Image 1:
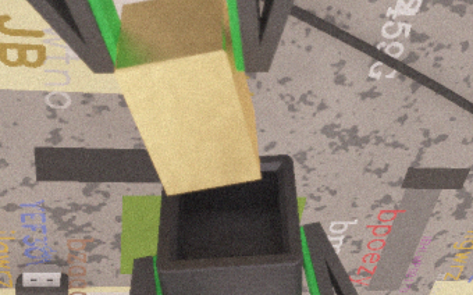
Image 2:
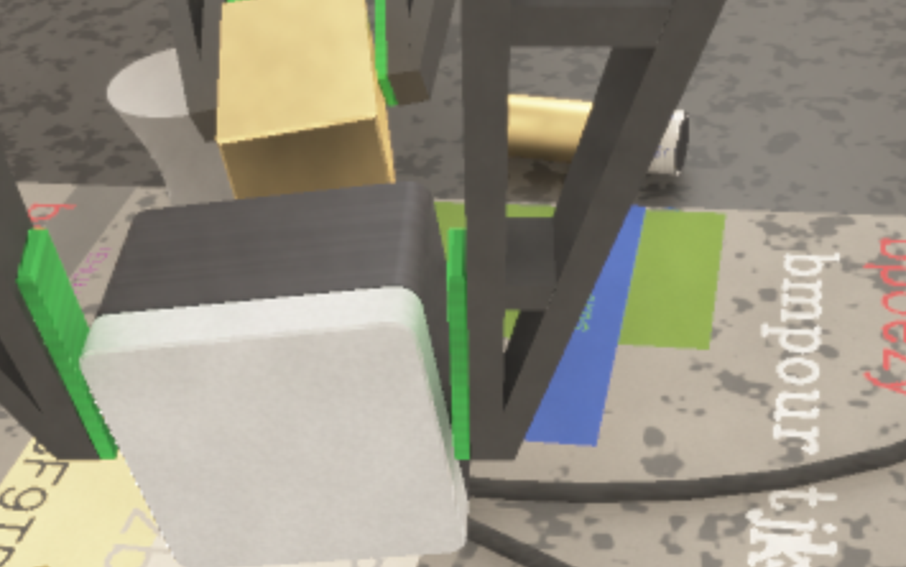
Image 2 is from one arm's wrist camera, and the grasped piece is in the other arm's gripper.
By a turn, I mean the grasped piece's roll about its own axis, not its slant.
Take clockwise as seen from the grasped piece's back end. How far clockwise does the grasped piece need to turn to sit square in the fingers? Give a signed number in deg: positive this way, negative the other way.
6.0
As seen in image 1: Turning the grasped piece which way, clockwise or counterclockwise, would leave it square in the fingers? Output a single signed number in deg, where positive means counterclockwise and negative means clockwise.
-6.0
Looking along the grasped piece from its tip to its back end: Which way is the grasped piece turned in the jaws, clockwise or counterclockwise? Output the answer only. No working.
clockwise
